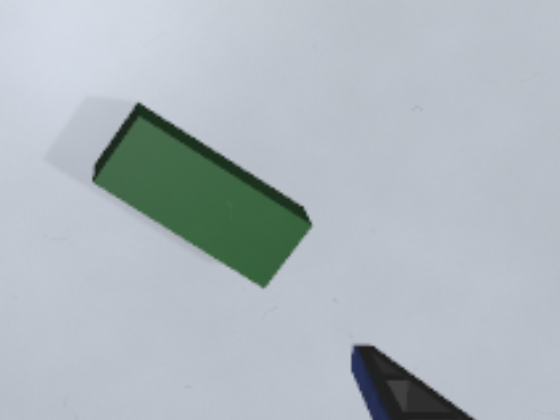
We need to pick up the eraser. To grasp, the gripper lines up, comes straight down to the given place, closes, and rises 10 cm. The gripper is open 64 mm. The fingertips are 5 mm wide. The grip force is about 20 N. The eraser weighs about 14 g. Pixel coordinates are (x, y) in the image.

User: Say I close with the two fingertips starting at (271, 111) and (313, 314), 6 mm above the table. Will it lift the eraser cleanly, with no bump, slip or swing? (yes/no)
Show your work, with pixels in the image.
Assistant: Way in: clear.
The fingers overlap it by 6 mm from their tips.
They only catch its edge, so the first finger pushes it aside.
Answer: no
